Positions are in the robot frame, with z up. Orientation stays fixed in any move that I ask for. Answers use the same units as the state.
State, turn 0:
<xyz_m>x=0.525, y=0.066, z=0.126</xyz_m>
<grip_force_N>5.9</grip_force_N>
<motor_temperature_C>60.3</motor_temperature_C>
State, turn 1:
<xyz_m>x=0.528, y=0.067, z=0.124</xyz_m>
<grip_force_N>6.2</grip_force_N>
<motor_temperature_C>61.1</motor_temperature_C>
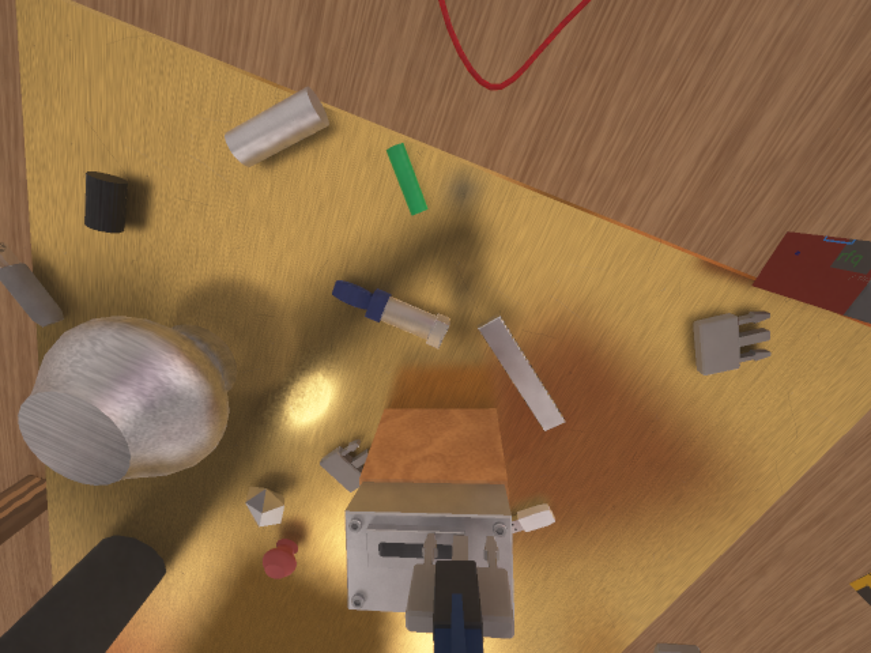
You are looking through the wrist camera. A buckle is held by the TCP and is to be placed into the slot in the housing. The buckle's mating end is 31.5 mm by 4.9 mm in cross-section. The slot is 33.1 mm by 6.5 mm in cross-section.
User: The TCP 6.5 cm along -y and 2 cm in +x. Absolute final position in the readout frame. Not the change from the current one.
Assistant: x=0.548, y=0.002, z=0.124
